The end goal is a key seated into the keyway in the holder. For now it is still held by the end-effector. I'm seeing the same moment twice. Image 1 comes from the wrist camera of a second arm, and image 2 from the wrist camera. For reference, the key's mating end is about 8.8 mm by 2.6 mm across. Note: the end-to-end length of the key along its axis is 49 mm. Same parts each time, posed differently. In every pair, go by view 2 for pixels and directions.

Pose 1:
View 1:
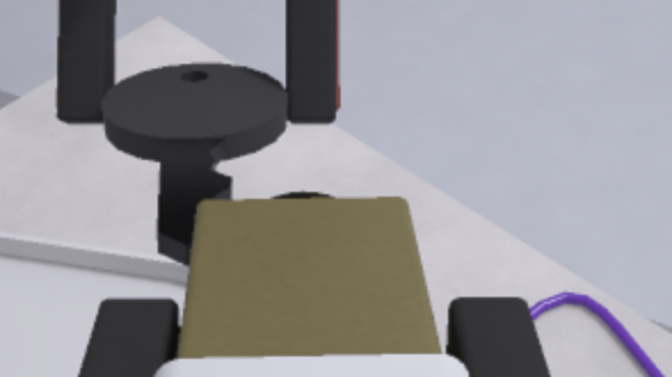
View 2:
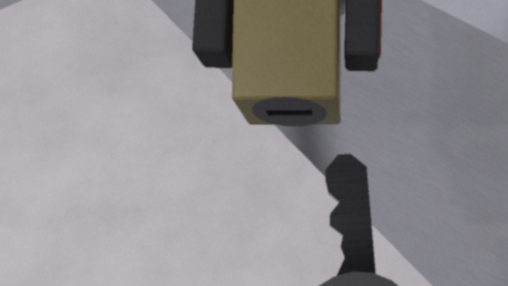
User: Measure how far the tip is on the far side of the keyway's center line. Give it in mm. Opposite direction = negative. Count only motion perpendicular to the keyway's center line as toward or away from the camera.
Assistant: 3.2

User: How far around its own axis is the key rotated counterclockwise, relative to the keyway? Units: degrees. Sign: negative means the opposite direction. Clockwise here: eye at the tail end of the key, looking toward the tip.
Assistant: 0

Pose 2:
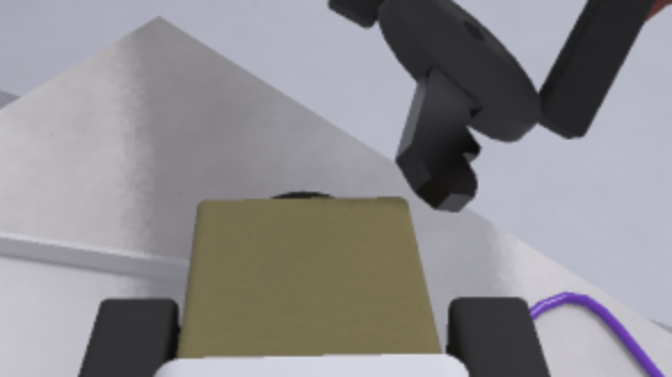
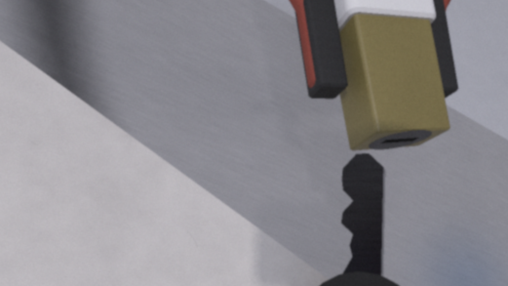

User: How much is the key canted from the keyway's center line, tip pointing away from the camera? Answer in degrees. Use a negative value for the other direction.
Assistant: 7

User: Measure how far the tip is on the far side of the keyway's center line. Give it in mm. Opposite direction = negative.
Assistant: -10.9

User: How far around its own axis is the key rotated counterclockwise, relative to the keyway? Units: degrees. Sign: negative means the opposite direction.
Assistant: 39

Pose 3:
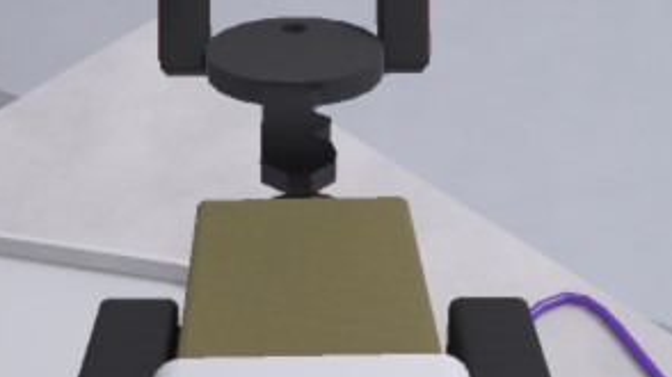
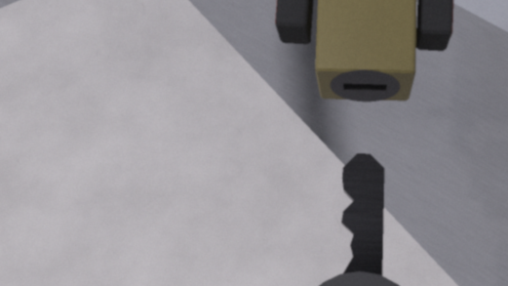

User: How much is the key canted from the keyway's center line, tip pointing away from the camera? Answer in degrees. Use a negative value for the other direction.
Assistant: 0

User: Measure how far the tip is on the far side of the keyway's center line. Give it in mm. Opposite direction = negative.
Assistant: 0.0

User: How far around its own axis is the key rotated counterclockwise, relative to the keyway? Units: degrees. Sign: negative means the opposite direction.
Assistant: 0

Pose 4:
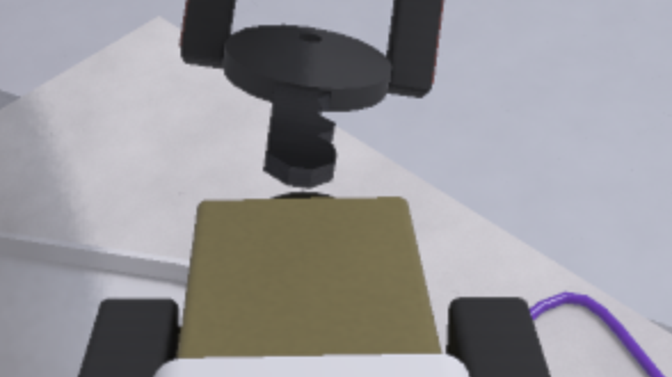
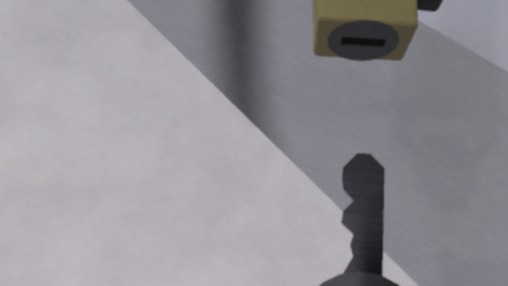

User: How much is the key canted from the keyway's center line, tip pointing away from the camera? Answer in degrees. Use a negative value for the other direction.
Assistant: -1

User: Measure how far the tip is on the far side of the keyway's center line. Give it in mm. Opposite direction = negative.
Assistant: 3.5

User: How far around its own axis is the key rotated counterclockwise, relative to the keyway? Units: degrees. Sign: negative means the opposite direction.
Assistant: 9
